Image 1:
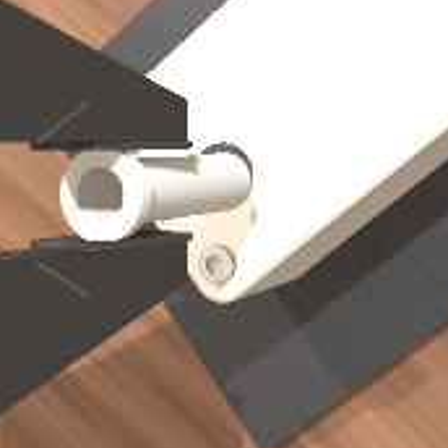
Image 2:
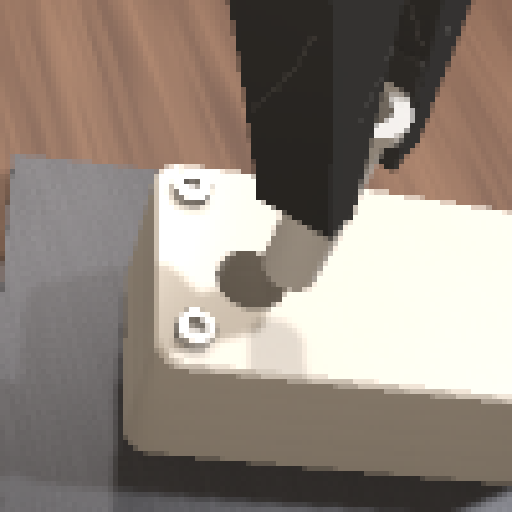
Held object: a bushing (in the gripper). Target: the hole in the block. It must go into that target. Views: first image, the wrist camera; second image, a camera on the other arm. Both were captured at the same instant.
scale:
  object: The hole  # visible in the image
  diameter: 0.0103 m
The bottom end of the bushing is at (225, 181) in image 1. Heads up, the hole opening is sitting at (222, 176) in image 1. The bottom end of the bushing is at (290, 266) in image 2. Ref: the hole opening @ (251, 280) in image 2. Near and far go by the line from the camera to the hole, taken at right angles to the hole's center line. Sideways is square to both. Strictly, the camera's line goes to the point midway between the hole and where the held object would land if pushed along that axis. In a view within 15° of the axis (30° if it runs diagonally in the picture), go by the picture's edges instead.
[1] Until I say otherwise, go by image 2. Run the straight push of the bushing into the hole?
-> Not yet. Shift the bushing 4.1 mm left and 1.5 mm farther from the camera. Then slide it straight in.
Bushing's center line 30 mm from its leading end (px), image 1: (112, 193)
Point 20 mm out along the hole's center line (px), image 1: (156, 182)
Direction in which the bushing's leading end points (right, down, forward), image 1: [0.39, 0.00, 0.92]
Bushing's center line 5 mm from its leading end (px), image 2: (301, 244)
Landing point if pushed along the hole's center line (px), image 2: (274, 300)
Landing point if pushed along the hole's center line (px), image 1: (249, 179)
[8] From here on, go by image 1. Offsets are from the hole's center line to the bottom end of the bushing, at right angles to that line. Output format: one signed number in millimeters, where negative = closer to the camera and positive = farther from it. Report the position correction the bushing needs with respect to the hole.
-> 4.3
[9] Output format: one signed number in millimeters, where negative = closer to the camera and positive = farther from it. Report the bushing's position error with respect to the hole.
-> -4.3
